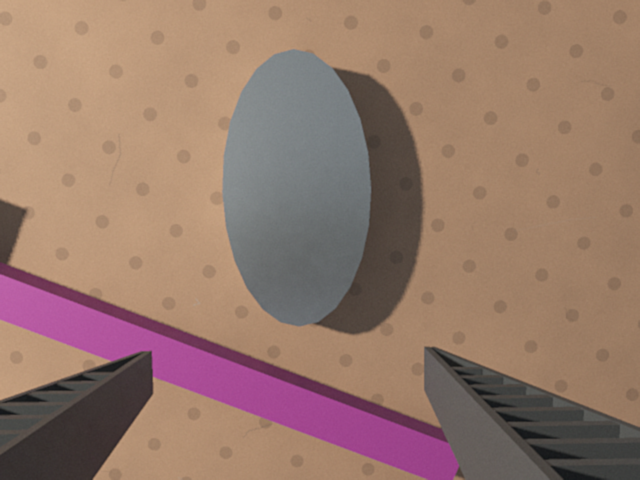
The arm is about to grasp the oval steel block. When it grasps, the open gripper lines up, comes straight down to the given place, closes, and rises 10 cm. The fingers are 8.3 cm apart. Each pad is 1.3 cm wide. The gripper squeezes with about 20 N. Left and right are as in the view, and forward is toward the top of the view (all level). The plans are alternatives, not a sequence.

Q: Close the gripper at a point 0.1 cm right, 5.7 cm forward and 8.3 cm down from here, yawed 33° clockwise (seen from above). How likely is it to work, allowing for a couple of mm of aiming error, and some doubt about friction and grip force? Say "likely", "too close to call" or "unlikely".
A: too close to call

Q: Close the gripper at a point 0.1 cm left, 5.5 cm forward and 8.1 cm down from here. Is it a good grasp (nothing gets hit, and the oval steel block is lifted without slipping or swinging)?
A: Yes.

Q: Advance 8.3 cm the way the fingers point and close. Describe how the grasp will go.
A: It slips out of the fingers as they lift.

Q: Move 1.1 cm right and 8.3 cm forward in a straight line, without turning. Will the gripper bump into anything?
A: No

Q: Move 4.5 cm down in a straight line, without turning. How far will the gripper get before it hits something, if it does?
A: All the way

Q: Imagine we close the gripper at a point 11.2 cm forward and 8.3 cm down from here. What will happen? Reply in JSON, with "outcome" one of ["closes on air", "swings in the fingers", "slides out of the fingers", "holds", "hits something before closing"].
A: {"outcome": "slides out of the fingers"}

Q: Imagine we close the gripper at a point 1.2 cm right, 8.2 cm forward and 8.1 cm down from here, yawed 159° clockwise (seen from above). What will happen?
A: A finger hits the oval steel block on the way in.

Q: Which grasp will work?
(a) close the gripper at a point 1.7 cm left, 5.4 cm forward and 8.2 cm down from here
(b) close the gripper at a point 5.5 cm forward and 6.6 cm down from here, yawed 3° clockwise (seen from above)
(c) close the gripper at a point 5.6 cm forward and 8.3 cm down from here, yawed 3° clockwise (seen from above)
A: (c)
